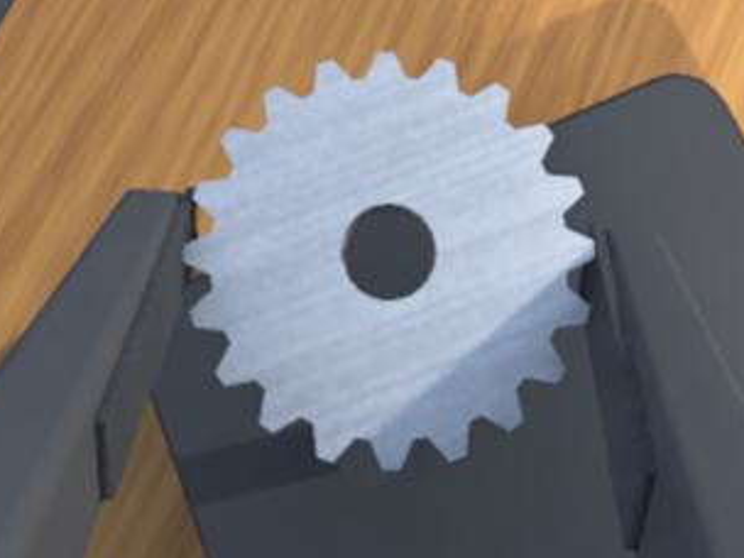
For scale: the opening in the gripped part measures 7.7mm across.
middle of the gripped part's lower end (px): (388, 256)
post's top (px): (366, 454)
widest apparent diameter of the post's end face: 65 px
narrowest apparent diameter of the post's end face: 61 px
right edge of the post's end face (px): (397, 454)
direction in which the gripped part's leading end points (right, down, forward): [0.02, 0.24, 0.97]

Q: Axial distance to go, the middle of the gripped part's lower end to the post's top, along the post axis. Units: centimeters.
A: Can't tell exactly from nearly end-on: roughly 2.70 to 4.10 cm. A side view would help.
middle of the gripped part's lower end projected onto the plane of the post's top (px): (400, 283)

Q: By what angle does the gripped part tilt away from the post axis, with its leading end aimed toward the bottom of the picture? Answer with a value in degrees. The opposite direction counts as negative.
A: -3

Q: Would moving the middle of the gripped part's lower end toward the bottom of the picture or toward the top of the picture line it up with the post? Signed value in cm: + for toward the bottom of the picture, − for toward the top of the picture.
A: +1.88

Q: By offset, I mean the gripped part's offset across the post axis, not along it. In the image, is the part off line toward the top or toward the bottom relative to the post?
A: Toward the top

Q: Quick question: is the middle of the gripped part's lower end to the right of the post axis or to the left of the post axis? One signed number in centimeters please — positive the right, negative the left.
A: +0.39

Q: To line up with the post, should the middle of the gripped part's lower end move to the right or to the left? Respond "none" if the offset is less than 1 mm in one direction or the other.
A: left
